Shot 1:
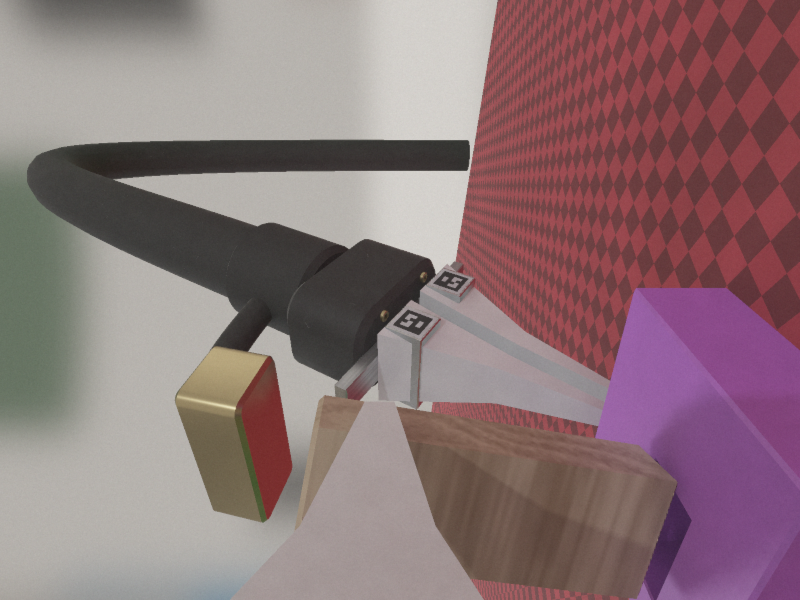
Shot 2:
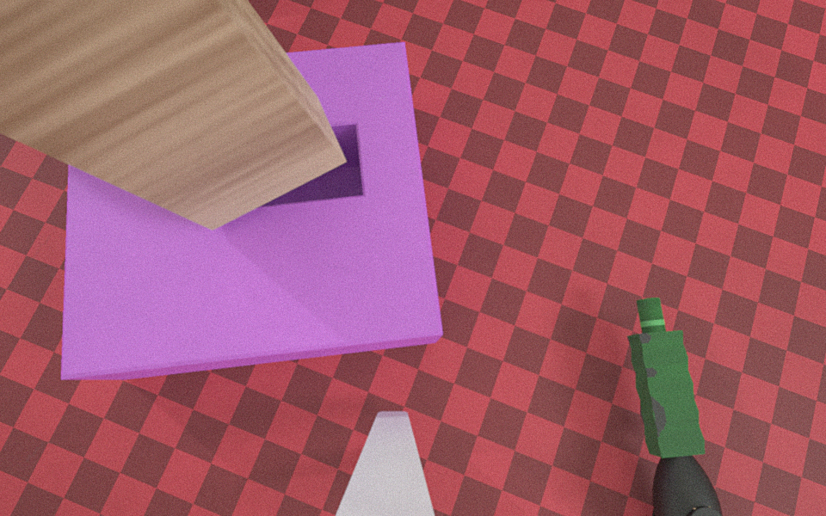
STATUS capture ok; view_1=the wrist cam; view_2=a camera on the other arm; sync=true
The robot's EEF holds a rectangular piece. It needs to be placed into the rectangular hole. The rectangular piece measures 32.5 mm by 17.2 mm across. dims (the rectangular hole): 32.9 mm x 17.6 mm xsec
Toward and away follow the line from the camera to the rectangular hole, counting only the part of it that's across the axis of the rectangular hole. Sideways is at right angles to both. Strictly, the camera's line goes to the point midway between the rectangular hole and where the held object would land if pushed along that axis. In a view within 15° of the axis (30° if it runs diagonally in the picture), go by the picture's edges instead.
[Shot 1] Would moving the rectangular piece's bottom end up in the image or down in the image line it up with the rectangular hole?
down
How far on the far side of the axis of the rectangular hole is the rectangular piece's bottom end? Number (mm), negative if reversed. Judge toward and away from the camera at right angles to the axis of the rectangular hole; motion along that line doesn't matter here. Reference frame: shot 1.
-2.1
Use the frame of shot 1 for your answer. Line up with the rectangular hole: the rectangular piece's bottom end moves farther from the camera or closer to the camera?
farther
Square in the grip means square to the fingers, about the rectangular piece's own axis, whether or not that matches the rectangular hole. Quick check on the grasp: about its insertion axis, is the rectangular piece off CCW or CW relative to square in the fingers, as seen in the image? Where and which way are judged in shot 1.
CCW
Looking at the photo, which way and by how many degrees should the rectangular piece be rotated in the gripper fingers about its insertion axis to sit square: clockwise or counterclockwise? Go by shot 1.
clockwise, 5.0°
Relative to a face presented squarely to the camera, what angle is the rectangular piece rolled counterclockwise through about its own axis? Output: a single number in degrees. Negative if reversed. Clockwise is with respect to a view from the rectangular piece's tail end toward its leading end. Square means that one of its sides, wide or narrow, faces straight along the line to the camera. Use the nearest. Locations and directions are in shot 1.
-31.8
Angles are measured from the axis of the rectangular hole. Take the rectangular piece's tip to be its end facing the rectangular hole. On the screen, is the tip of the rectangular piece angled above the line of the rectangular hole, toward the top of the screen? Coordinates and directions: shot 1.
No
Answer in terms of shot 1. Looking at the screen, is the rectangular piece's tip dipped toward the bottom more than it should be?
Yes
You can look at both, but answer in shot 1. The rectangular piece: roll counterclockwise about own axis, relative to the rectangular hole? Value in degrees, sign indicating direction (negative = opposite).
17.4
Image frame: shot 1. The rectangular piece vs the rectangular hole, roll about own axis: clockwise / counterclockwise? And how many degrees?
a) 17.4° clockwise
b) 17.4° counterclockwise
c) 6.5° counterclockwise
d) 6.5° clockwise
b
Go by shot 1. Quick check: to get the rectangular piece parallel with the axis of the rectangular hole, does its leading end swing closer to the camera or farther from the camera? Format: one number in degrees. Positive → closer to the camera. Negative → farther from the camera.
9.9
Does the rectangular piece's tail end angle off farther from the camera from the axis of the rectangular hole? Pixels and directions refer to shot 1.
no
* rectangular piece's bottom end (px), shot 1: (641, 519)
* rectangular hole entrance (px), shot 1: (654, 531)
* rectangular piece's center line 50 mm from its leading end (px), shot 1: (453, 492)
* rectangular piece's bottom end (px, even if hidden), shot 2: (267, 165)
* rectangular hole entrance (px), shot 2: (286, 165)
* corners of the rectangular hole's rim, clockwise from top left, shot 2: (212, 137), (355, 122), (362, 194), (214, 210)
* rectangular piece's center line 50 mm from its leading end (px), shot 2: (85, 14)
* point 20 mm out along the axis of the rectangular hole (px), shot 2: (263, 122)
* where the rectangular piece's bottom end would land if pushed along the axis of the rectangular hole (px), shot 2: (272, 171)
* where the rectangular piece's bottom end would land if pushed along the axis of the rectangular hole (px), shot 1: (656, 519)
